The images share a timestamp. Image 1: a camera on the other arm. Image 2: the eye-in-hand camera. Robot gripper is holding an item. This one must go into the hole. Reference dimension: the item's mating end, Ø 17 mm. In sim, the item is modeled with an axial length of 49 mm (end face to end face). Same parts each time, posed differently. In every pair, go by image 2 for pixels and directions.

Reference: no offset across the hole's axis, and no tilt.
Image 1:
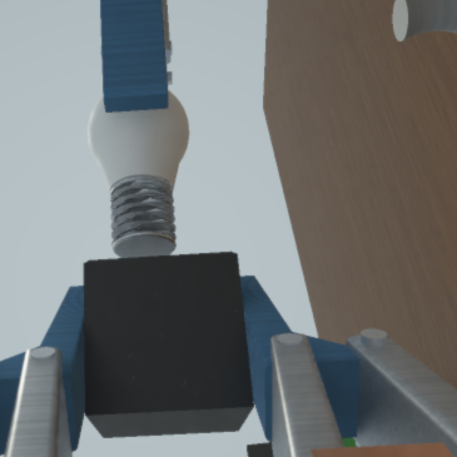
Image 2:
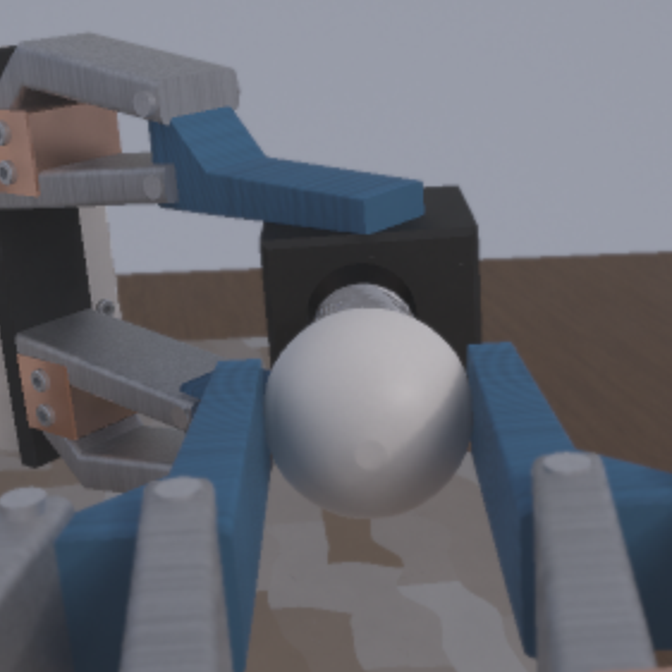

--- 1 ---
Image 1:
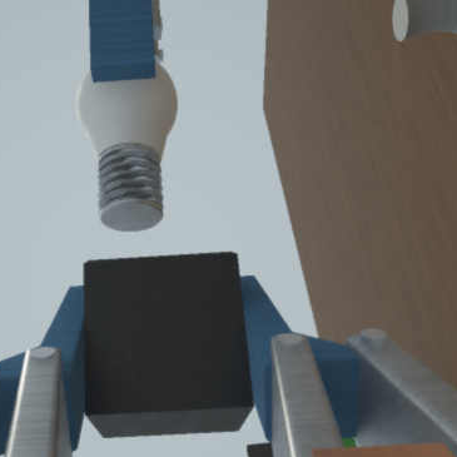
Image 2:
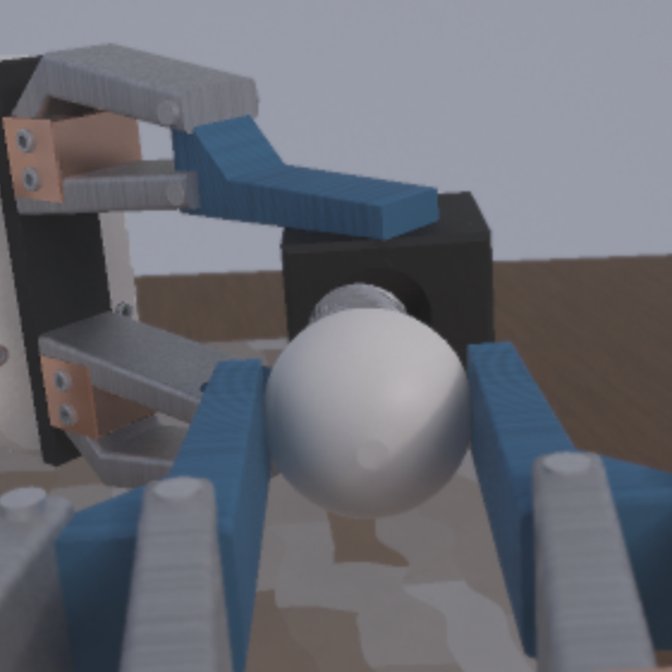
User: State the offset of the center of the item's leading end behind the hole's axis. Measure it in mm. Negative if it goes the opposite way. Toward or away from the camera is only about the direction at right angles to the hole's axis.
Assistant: -2.9
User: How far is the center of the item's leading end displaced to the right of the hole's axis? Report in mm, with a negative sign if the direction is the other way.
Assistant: -3.5
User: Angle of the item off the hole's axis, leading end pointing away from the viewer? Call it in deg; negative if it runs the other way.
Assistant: -0.2
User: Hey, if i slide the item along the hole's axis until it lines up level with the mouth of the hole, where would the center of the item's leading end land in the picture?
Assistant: (357, 304)
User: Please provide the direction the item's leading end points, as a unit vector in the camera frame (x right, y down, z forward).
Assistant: [-0.03, -0.33, 0.94]
